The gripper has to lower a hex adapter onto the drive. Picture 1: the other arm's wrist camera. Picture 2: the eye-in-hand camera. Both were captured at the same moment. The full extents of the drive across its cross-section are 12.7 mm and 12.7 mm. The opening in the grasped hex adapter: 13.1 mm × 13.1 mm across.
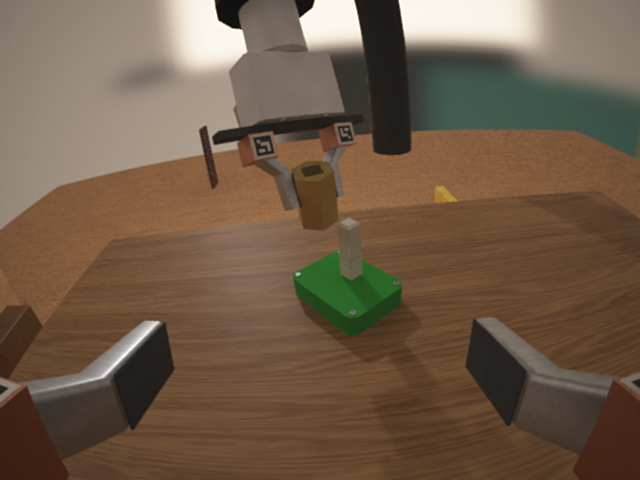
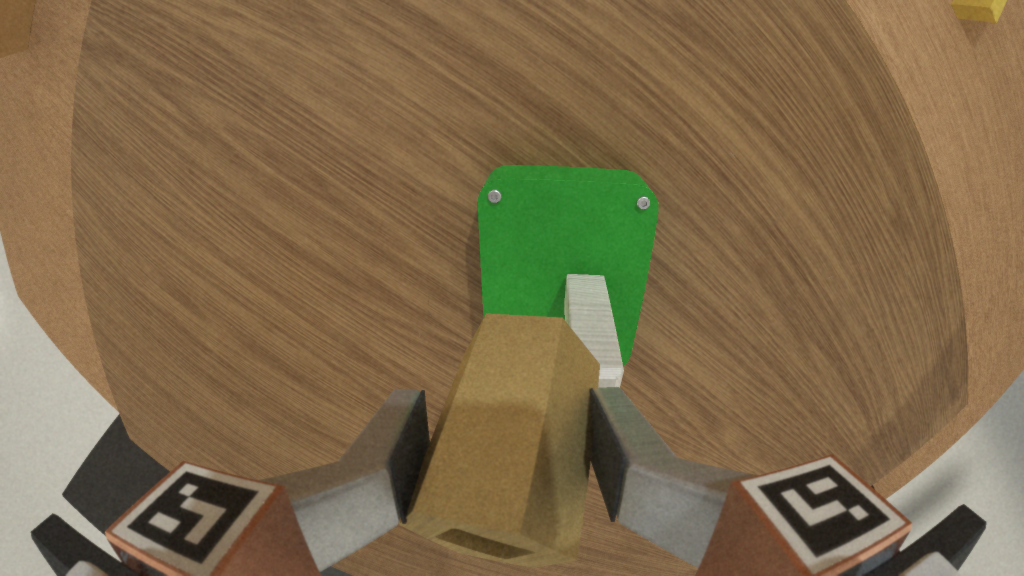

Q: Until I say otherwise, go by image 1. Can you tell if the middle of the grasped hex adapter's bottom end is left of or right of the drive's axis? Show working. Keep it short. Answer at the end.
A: Leading end at (318, 218), drive at (348, 221)
Gap along the axis ≈ 4.1 mm
Pushed straight on, it lands at (319, 223)
Its miss has a component of 29.2 px left
Scale that way ≈ 1.39 px/mm
Offset = 29.2 / 1.39 = 21.0 mm
Answer: Left
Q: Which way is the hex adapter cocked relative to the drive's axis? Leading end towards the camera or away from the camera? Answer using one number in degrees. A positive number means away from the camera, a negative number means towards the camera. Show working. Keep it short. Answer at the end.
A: If it were straight, the hex adapter would be seen about 64° from end-on
It's seen about 53° from end-on
Its back end leans 64 - 53 = 11° towards the camera, so its leading end points away from the camera
Answer: 11
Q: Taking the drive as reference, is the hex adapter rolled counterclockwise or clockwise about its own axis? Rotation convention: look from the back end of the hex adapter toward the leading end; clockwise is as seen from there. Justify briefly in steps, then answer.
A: Across its leading end, its midline runs from (301, 223) to (335, 214)
Matched to the drive, that would run from (304, 227) to (332, 211)
So it's rolled about 24° clockwise
Answer: Clockwise
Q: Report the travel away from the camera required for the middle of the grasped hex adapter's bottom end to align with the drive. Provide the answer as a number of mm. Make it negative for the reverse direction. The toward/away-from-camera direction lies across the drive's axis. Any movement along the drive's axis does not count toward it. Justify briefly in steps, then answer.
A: Image 1: leading end at (318, 218), drive at (348, 221)
Image 2: leading end at (530, 358), drive at (595, 391)
Let g be the gap along the axis, d the offset away from image 1's camera, and s the offset to the right in image 1
s ≈ -21.0 mm
In image 1 it looks 3.6 mm out along the axis: 0.89 g + 0.46 d + 0.02 s = 3.6
In image 2 it looks -8.3 mm out along the axis: 0.73 g - 0.44 d + 0.52 s = -8.3
Solving: g = 4.1 mm, d = 0.8 mm
Answer: -0.8
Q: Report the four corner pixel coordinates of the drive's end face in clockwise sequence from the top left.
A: (338, 222), (348, 217), (358, 221), (347, 226)
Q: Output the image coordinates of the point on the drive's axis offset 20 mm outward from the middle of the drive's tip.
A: (346, 196)
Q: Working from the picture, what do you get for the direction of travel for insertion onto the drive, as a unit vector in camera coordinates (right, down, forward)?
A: [0.10, 0.86, 0.50]
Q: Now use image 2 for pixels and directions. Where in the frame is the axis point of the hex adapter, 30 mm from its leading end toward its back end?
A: (496, 491)
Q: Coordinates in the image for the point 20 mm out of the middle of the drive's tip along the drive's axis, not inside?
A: (600, 460)
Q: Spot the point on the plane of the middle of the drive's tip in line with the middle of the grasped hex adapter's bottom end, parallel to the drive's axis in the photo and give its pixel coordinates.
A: (531, 346)
